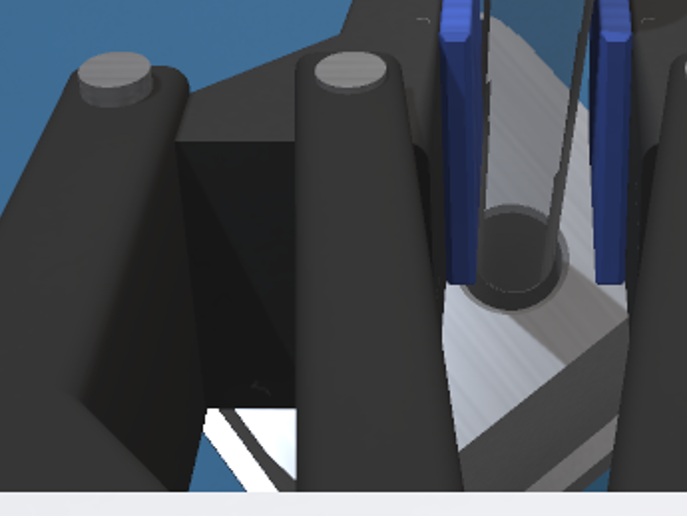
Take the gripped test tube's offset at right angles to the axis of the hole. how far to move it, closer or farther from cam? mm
farther, 0.9 mm
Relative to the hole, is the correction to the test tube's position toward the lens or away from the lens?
Away from the lens
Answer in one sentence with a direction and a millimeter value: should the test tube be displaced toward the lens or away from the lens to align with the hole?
It should be displaced 0.9 mm away from the lens.
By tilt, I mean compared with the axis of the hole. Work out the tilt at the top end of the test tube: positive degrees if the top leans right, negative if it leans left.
+3°
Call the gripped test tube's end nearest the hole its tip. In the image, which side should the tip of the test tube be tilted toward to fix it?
Right
